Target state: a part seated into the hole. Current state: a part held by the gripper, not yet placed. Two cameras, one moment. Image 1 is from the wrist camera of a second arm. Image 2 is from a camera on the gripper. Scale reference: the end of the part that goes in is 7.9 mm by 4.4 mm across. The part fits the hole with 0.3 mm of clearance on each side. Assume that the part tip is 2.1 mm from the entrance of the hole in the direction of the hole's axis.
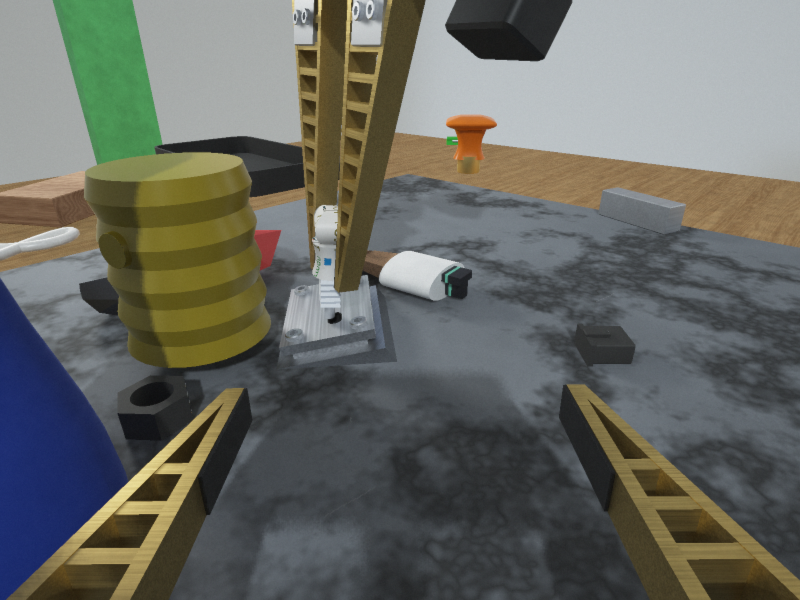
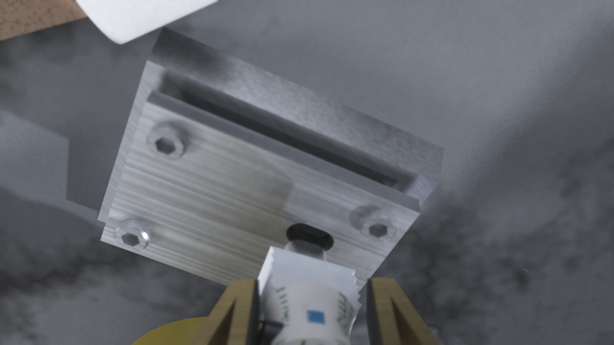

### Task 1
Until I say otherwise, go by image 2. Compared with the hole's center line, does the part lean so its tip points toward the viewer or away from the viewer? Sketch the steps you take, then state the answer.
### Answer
If it were straight, the part would be seen about 45° from end-on
It's seen about 34° from end-on
Its tail end leans 45 - 34 = 11° toward the viewer, so its tip points away from the viewer
Answer: away
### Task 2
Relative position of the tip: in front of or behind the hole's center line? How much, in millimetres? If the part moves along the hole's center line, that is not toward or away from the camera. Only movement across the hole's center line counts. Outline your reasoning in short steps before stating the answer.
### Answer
Image 2: tip at (305, 251), hole at (310, 237)
Image 1: tip at (329, 314), hole at (334, 317)
Let g be the gap along the axis, d the offset away from image 2's camera, and s the offset to the right in image 2
s ≈ -0.6 mm
In image 2 it looks 2.6 mm out along the axis: 0.7 g + 0.72 d = 2.6
In image 1 it looks 2.0 mm out along the axis: 0.89 g - 0.09 d - 0.45 s = 2.0
Solving: g = 2.1 mm, d = 1.6 mm
Answer: 1.6 mm behind
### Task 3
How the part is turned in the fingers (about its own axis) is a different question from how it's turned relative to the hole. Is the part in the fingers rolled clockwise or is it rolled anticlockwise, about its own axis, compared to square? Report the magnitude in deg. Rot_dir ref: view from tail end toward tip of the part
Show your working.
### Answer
Across its tip, its midline runs from (285, 246) to (324, 257)
Square in the fingers, that would run from (284, 252) to (326, 250)
So it's rolled about 21° clockwise
Answer: 21° clockwise
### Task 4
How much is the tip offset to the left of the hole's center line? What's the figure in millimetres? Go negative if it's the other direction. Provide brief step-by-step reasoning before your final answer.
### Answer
Tip at (305, 251), hole at (310, 237)
Gap along the axis ≈ 2.1 mm
Pushed straight in, it lands at (306, 243)
Its miss has a component of 3.1 px to the left
Scale that way ≈ 5.31 px/mm
Offset = 3.1 / 5.31 = 0.6 mm
Answer: 0.6
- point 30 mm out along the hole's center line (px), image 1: (316, 247)
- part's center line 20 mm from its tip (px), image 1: (329, 267)
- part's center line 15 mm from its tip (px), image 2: (308, 302)
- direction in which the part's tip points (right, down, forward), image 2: [-0.04, -0.44, 0.90]
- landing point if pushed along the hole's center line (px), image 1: (330, 318)
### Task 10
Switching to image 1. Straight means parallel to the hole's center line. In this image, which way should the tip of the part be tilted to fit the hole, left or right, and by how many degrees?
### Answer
Right, 13 degrees
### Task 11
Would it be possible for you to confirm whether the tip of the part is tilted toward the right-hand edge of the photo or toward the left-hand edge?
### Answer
It is tilted toward the left-hand edge.
